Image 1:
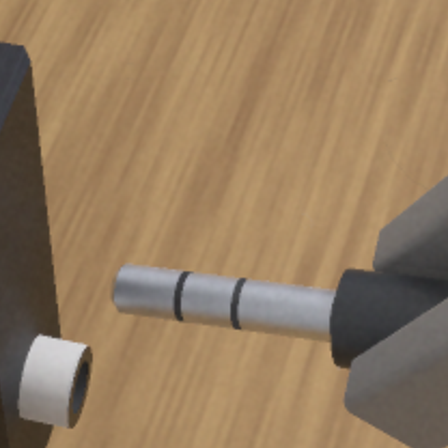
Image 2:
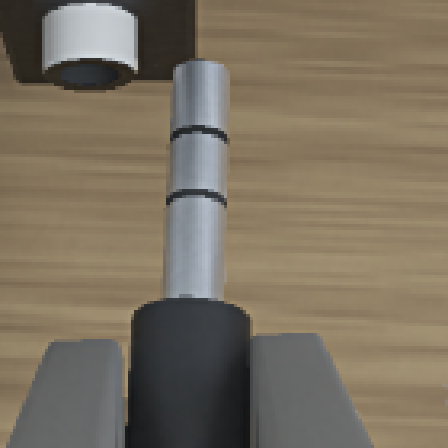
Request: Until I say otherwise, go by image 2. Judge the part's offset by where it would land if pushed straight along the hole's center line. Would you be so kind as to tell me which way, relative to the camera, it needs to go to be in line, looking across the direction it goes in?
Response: Away from the camera
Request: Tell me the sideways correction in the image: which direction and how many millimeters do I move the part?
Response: Left, 12.4 mm
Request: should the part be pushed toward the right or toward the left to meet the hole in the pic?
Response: toward the left
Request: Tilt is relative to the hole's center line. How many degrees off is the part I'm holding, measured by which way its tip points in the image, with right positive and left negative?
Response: 4°
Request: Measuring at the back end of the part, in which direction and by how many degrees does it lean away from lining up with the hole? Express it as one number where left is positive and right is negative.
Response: +4°
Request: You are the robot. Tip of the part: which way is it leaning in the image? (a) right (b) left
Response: a
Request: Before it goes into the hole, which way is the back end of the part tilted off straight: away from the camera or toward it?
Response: The back end is tilted 12° toward the camera.
